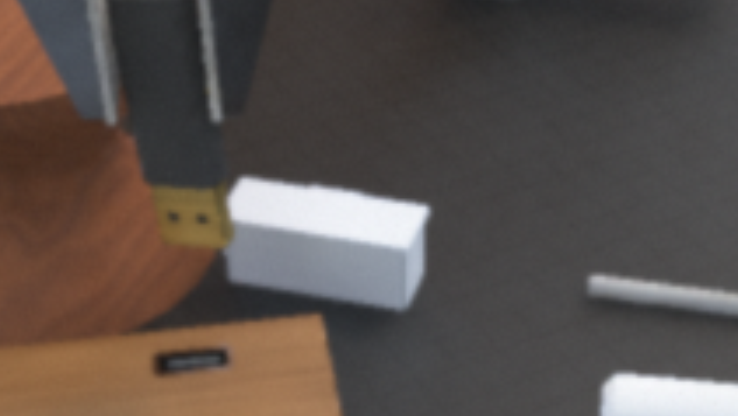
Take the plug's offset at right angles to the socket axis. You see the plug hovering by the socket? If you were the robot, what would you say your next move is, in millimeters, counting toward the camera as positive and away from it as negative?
+1.6 mm

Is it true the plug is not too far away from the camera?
No

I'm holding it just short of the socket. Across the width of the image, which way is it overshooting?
To the right.

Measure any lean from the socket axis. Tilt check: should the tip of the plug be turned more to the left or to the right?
left

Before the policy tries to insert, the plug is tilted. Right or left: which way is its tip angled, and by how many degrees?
Right, 4 degrees

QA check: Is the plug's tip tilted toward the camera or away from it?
The tip is tilted 6° toward the camera.

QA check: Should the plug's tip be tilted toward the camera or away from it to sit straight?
The tip should be tilted 6° away from the camera.

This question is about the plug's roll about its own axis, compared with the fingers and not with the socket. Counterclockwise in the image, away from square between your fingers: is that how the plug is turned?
No

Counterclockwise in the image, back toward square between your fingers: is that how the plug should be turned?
Yes

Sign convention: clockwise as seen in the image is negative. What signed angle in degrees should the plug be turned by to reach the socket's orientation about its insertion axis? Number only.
27

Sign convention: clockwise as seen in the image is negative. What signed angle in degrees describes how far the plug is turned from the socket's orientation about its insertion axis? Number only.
-27
